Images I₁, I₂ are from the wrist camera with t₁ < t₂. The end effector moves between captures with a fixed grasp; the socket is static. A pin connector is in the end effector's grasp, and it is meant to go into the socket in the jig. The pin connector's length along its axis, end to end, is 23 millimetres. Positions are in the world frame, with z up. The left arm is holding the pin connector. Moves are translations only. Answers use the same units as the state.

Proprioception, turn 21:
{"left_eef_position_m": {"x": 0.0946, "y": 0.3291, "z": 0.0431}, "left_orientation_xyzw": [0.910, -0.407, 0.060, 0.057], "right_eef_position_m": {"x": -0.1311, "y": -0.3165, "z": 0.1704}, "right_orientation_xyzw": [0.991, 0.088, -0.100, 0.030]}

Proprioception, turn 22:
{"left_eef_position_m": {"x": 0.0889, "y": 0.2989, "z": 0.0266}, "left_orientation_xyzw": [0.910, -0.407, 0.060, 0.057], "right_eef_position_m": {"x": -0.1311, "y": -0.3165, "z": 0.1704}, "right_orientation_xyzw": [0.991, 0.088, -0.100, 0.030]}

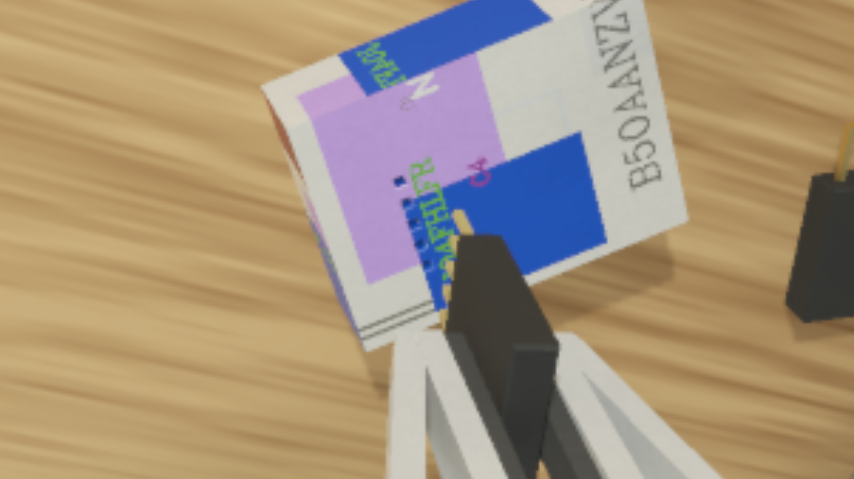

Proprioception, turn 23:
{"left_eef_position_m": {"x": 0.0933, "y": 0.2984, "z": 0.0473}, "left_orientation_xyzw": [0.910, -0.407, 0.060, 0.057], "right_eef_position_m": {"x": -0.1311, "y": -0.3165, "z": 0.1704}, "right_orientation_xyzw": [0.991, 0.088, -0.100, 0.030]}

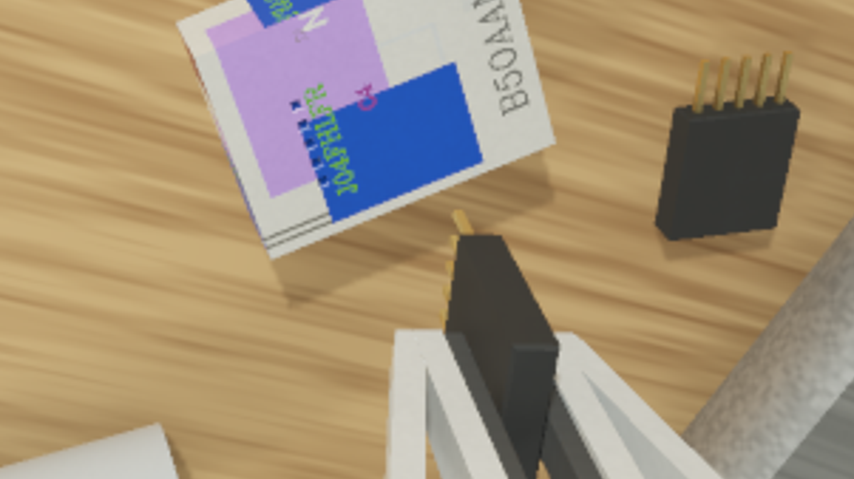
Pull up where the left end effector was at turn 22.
{"x": 0.0889, "y": 0.2989, "z": 0.0266}
